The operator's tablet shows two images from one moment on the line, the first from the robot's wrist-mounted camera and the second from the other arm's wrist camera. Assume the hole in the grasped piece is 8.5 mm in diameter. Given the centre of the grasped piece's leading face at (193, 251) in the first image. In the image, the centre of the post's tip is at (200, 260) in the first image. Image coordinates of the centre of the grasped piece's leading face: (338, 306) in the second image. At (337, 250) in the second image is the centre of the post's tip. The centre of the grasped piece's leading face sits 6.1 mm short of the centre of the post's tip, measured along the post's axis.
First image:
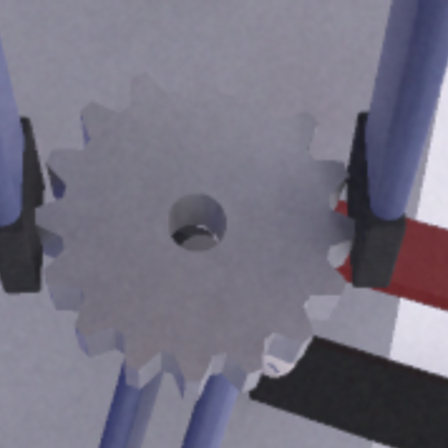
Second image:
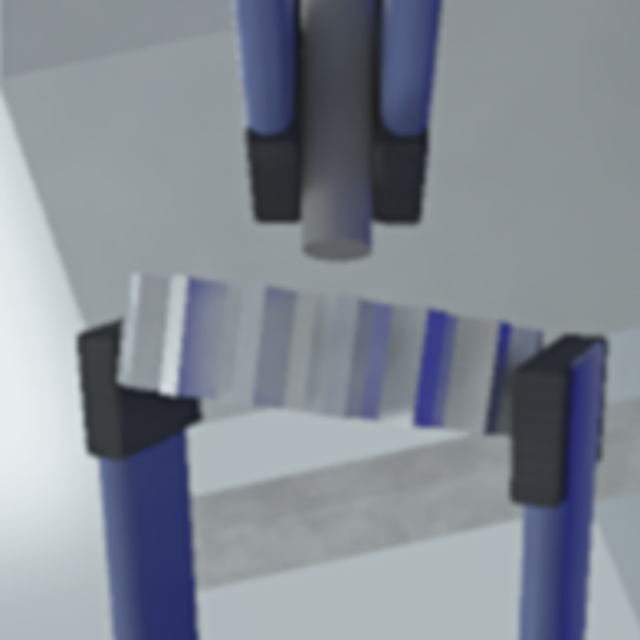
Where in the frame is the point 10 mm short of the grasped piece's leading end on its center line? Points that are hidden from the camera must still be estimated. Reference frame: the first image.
(196, 226)

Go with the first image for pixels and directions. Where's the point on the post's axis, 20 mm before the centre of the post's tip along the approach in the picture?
(179, 233)

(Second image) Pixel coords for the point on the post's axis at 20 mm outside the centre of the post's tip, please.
(336, 431)

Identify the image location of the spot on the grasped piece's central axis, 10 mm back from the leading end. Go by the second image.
(327, 397)

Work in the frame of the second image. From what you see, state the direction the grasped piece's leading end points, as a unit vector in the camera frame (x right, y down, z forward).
[0.13, -0.97, -0.19]

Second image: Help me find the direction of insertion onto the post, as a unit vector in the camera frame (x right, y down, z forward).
[0.00, -1.00, 0.04]

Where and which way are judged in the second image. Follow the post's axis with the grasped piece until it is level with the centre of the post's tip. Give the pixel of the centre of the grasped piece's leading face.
(338, 251)

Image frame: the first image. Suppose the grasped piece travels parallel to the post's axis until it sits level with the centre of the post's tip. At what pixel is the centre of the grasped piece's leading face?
(199, 259)

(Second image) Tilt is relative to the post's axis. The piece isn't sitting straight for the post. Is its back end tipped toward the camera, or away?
Away

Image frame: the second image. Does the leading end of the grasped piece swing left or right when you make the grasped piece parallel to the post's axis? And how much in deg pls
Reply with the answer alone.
left, 7°

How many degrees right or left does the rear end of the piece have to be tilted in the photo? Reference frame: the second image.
7° right.

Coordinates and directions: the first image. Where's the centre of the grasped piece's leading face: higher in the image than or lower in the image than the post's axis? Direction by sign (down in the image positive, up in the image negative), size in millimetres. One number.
-0.2
